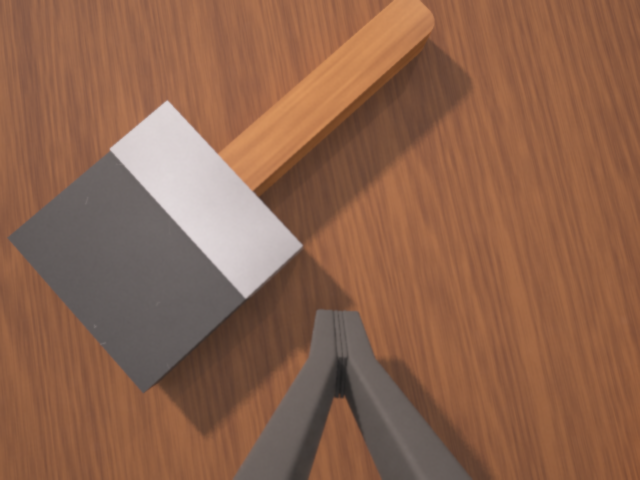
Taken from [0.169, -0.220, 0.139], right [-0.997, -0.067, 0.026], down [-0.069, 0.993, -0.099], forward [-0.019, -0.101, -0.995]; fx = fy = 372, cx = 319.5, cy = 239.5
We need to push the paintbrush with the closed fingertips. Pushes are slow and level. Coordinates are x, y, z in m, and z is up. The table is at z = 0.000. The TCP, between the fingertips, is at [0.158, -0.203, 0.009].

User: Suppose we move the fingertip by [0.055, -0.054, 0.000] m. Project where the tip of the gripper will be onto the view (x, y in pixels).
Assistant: [192, 165]

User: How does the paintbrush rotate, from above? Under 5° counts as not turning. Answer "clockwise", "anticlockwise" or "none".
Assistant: none

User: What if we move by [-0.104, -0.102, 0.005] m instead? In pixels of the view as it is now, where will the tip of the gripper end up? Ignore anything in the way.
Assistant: [638, 64]
